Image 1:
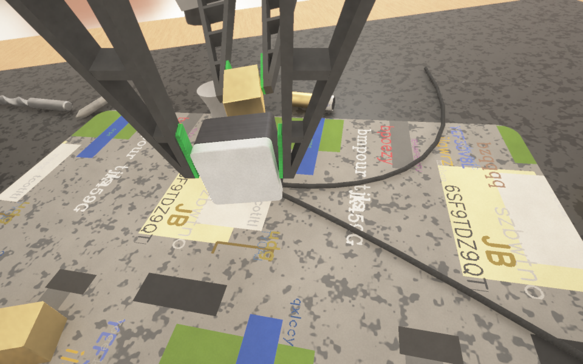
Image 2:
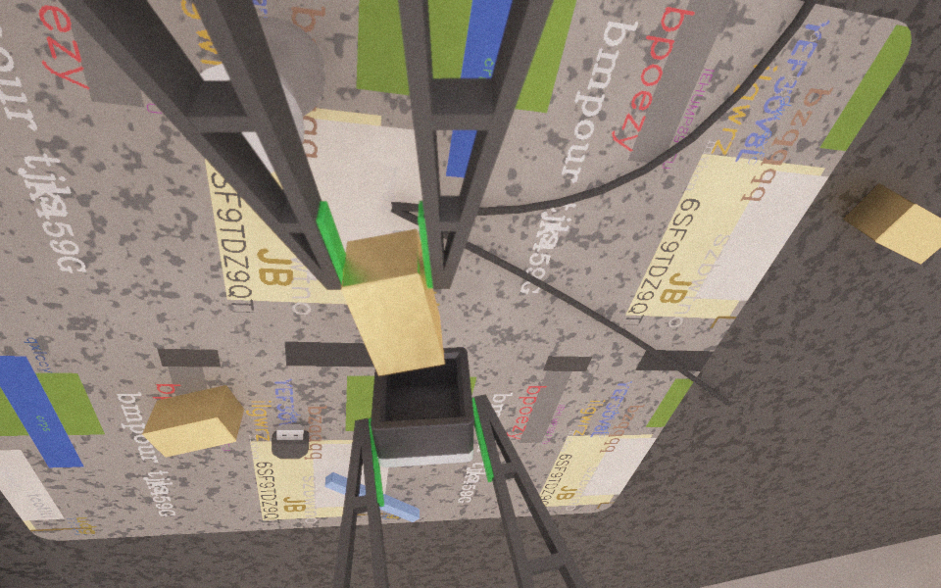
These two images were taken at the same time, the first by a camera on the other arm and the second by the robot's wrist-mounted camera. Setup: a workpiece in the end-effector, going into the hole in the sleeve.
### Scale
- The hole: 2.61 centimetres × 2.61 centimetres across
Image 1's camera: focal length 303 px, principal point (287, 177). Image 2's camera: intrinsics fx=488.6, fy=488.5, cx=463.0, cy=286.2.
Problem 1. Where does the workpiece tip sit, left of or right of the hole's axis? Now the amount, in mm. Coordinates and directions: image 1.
Left, 2.9 mm

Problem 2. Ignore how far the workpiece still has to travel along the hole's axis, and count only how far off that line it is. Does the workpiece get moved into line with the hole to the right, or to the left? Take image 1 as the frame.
right

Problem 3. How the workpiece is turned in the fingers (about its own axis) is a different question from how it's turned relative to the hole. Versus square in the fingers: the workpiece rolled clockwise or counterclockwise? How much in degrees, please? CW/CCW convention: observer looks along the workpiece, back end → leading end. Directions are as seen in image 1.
Counterclockwise, 6 deg

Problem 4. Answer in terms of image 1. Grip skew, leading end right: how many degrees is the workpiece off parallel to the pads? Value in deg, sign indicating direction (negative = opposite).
8

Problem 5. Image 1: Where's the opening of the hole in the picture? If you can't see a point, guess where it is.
(245, 143)

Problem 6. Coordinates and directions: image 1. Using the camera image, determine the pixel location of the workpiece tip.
(245, 115)

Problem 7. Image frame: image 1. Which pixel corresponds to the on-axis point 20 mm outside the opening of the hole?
(250, 120)

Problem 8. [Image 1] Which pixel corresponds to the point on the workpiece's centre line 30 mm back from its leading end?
(244, 88)

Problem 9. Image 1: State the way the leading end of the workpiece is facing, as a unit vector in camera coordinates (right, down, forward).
[0.12, 0.71, -0.69]

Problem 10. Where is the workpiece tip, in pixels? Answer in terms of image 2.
(411, 345)

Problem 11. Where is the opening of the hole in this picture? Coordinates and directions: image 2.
(422, 384)

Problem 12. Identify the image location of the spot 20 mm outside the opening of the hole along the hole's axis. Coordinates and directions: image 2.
(419, 347)

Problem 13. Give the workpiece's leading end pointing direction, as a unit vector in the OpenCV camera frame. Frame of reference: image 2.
[0.15, 0.72, 0.68]

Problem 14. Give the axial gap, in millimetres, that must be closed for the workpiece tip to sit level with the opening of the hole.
23.1 mm

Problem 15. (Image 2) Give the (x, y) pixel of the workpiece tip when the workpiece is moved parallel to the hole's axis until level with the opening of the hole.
(415, 388)

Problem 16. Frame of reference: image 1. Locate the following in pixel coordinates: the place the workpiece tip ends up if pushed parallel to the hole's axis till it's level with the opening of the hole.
(240, 141)

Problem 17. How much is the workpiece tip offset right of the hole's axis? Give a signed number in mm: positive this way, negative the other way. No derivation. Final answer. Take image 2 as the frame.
-2.6
